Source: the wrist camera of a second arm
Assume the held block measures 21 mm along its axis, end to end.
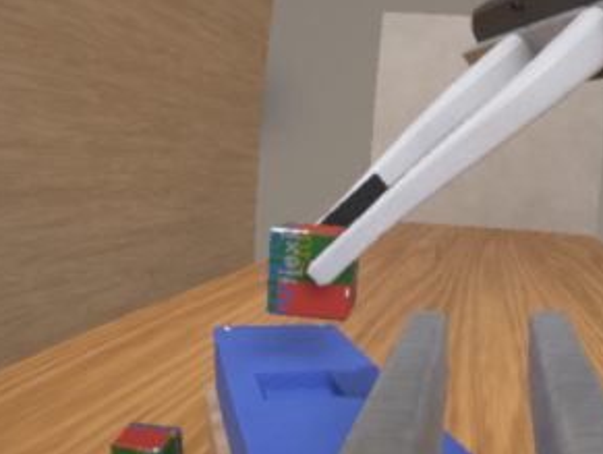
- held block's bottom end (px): (313, 309)
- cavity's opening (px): (297, 384)
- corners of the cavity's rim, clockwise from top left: (253, 373), (326, 369), (346, 395), (264, 400)
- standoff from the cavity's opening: 20.2 mm
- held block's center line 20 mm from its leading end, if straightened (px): (315, 232)
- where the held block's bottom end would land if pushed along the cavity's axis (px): (312, 383)
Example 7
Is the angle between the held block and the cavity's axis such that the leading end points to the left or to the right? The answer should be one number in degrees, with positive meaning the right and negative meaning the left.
-2
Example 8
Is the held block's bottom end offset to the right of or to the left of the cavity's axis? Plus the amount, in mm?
right, 4.0 mm
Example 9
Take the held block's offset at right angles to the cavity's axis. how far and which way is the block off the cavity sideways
4.0 mm right
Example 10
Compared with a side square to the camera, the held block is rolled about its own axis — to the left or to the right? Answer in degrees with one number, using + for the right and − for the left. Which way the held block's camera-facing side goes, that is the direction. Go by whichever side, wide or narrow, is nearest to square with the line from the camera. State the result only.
-9
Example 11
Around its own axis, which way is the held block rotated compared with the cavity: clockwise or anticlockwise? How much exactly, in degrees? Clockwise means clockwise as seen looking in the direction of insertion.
clockwise, 23°
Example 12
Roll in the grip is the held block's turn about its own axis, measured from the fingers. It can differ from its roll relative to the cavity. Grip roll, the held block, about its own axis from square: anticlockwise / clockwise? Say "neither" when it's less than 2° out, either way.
clockwise
